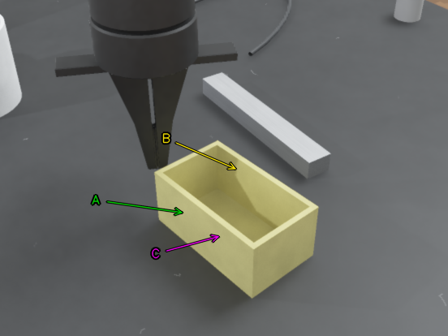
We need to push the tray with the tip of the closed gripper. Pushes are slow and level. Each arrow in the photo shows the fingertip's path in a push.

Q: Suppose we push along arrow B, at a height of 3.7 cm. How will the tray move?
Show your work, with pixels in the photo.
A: The push goes from (176, 142) to (235, 168).
In the photo, it goes mostly right.
The center of mass is at (233, 218). Projected to the push's height, it's at (233, 198).
The push's line passes above the center of mass.
Pushing right, above the center of mass, turns it clockwise.
Answer: It slides, and turns clockwise by about 20° (seen from above).
